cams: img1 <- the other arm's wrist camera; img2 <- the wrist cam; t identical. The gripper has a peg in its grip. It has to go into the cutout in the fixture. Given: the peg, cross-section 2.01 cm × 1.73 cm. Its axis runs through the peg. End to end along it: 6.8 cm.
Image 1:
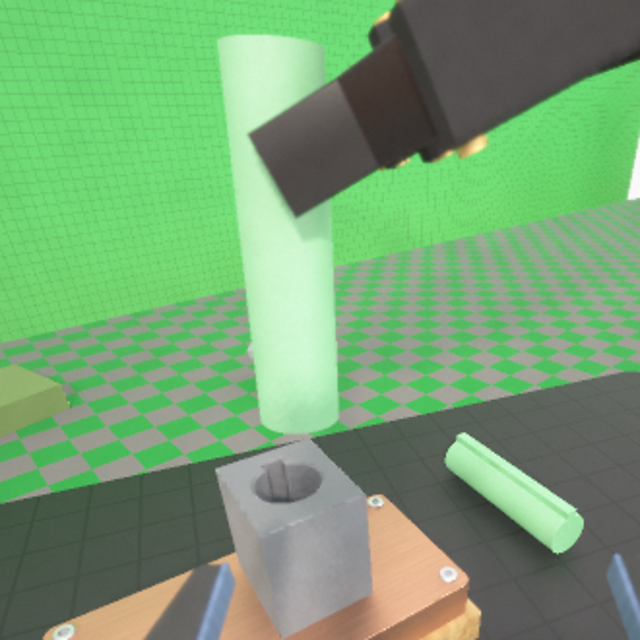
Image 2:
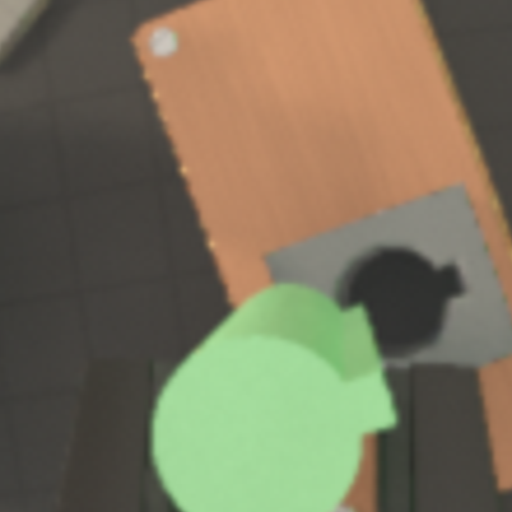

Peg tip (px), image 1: (300, 416)
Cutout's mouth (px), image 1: (287, 480)
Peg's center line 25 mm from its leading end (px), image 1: (291, 305)
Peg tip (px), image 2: (289, 346)
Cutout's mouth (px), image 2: (393, 302)
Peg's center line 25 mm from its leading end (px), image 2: (281, 370)
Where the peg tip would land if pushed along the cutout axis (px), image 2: (307, 336)
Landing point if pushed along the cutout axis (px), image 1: (313, 508)
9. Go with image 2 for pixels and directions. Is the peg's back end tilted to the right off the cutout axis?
Yes
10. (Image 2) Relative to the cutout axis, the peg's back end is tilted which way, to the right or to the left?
Right
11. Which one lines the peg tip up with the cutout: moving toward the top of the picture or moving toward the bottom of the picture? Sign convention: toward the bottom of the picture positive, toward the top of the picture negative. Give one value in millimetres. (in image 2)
-5.6
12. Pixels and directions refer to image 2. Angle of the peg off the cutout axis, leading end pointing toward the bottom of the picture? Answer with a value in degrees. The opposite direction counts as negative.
-3
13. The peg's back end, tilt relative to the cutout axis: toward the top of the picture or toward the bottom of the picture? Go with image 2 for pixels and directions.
Down
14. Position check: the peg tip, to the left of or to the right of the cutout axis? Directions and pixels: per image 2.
Left
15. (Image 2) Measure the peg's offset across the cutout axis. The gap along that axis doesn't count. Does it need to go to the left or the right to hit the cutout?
right
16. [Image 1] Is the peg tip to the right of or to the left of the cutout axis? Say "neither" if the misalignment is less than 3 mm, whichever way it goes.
Right
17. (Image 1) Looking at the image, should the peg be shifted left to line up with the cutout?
Yes
